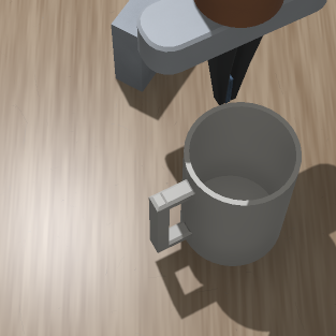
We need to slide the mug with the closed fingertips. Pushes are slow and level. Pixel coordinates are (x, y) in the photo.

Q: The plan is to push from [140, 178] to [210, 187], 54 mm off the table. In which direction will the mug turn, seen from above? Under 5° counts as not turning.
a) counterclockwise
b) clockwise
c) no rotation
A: c
